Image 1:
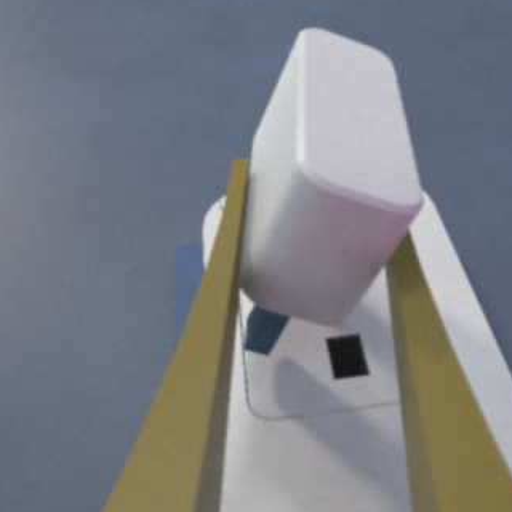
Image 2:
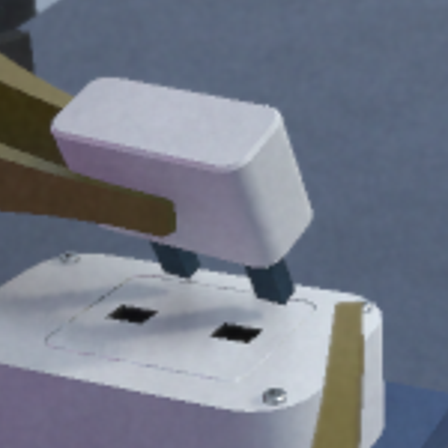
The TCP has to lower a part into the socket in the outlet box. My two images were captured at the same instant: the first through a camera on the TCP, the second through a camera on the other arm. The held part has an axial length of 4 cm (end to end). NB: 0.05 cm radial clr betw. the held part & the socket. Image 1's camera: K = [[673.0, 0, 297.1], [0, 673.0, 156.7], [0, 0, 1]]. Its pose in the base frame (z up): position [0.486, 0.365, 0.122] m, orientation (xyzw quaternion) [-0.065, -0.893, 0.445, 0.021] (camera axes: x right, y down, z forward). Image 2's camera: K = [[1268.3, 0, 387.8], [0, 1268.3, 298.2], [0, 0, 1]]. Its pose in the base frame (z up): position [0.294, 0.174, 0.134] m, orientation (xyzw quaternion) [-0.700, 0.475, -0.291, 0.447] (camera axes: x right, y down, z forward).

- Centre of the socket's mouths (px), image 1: (334,303)
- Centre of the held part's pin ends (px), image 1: (260,287)
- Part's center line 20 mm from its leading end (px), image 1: (303,204)
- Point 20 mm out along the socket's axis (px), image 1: (336,217)
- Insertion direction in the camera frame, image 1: [0.02, 0.80, 0.60]
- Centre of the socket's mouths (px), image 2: (183,323)
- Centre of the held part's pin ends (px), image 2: (229,283)
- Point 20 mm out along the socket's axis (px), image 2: (173,222)
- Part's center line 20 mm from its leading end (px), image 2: (197,205)
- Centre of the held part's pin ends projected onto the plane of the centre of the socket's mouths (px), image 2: (230,298)
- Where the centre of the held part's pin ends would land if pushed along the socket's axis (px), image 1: (261,299)
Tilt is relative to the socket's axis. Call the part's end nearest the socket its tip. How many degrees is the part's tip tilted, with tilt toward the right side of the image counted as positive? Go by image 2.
13°
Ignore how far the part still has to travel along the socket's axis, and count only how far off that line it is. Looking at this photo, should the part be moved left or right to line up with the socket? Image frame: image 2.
It should be moved left.
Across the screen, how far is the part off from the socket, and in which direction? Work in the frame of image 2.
9 mm to the right
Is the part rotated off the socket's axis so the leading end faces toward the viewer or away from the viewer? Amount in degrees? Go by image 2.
18 degrees away
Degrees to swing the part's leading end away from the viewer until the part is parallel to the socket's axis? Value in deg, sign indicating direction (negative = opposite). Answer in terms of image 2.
-18
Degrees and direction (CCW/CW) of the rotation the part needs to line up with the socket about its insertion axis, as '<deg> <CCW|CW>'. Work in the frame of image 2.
8 CCW
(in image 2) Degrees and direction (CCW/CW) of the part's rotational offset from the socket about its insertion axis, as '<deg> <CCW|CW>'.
8 CW
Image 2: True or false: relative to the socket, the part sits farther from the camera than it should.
True
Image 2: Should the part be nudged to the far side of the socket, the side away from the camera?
No
